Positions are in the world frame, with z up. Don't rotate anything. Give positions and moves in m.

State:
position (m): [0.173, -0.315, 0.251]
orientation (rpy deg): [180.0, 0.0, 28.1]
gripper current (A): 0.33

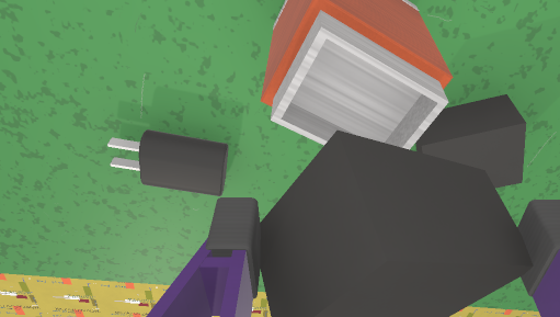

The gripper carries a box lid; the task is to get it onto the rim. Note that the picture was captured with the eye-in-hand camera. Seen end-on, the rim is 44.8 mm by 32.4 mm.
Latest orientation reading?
[180.0, 0.0, 28.1]

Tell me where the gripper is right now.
[0.173, -0.315, 0.251]
